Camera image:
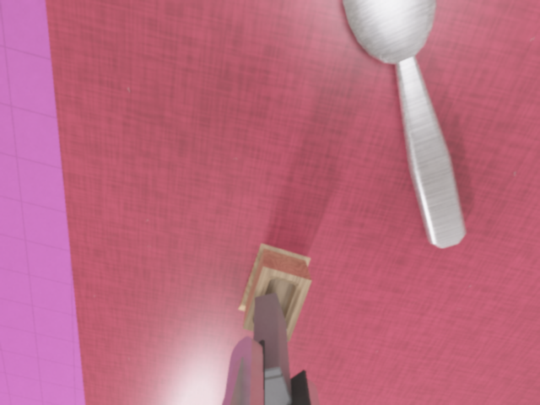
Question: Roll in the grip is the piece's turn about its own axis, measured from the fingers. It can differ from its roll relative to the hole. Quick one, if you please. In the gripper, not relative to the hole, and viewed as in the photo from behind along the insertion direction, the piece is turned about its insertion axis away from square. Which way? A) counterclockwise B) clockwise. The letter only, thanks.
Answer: B

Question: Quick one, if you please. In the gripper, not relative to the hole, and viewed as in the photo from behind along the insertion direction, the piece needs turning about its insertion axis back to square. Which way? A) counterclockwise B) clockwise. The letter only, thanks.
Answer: A

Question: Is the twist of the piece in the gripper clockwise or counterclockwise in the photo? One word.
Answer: clockwise

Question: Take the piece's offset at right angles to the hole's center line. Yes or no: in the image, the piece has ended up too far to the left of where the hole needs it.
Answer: Yes

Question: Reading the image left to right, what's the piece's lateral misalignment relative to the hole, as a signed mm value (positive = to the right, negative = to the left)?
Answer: -2.4 mm

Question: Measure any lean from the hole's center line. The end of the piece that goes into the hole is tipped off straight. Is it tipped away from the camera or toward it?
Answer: toward

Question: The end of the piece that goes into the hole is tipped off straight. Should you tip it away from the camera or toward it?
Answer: away

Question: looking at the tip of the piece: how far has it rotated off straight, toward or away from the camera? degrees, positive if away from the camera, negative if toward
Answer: -13°

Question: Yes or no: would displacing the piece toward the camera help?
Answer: Yes

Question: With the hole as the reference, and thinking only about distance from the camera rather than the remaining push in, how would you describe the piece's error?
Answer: Further from the camera than the target

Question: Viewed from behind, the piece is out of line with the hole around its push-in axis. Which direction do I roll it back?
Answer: Clockwise

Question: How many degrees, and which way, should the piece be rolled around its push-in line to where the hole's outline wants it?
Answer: 32° clockwise.
